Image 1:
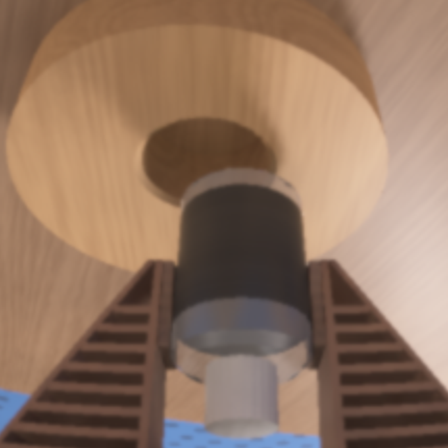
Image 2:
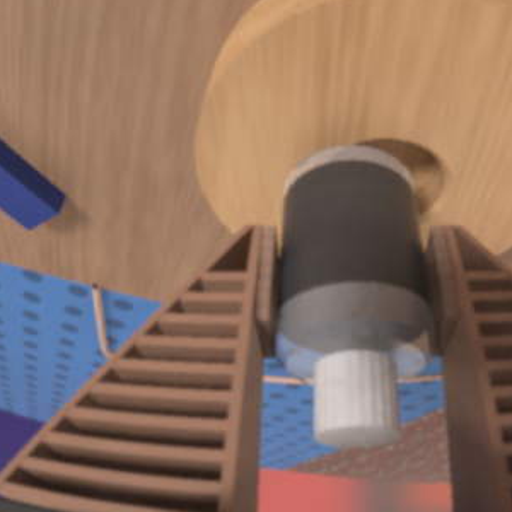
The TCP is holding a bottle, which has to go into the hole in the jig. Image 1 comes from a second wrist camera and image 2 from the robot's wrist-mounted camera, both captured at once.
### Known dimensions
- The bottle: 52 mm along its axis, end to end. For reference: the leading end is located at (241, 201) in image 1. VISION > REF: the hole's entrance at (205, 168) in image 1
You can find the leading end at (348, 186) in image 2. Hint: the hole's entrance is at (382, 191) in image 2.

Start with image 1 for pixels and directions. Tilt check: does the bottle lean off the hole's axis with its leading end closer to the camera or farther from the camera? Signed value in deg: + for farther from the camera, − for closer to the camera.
0
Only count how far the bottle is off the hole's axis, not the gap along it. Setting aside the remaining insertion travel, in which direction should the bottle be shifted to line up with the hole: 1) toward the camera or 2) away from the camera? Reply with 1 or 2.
1
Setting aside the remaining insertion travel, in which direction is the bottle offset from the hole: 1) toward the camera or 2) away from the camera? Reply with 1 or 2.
2
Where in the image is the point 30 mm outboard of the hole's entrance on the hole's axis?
(199, 285)
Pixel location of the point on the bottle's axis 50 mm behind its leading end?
(241, 417)
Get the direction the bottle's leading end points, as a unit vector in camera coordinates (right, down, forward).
[0.00, -0.78, 0.62]
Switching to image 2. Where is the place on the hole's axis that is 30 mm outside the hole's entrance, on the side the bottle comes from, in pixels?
(393, 307)
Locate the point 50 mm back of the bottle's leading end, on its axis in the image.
(357, 423)
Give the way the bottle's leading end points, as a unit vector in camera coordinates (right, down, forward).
[0.00, -0.79, 0.61]
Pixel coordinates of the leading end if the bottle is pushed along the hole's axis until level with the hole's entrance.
(348, 171)
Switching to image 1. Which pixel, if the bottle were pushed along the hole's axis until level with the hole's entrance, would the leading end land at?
(241, 186)
